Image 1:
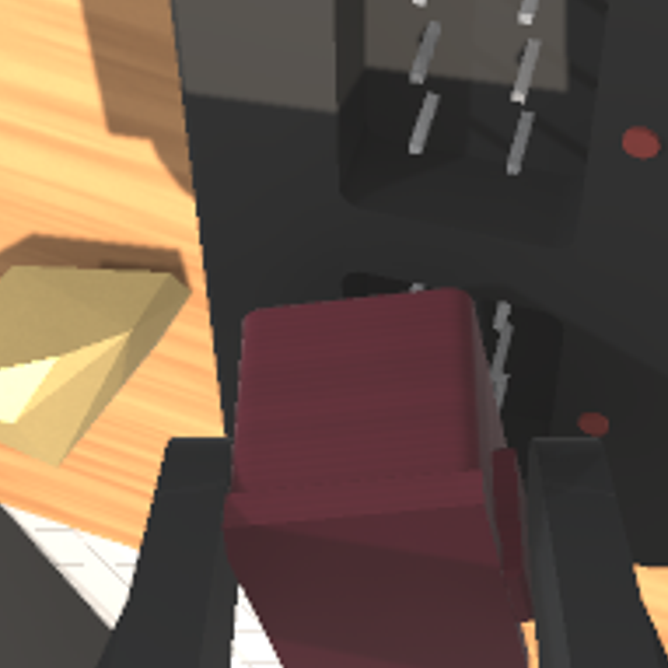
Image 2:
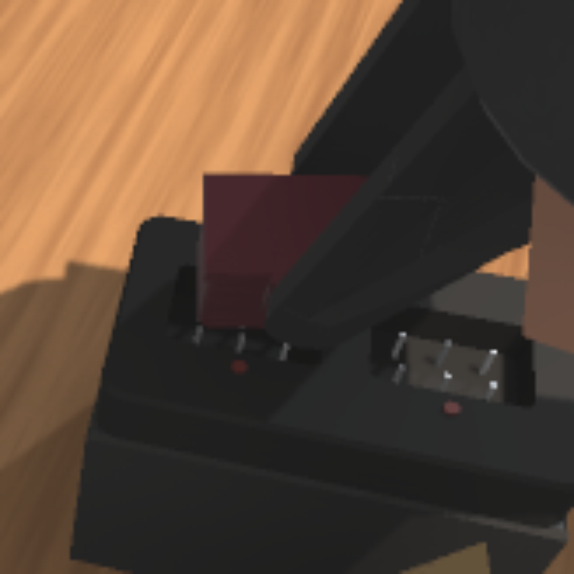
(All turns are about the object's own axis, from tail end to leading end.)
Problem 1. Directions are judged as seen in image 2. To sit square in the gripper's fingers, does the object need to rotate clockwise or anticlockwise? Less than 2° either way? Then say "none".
Clockwise
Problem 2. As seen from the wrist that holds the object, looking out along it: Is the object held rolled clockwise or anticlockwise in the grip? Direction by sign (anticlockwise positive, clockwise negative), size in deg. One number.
10
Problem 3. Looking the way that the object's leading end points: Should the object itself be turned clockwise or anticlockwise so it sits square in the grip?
Clockwise
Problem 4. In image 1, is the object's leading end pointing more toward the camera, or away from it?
Away
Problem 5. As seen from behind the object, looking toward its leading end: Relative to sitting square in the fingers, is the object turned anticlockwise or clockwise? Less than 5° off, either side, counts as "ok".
Anticlockwise
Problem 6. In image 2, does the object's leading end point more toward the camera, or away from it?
Away
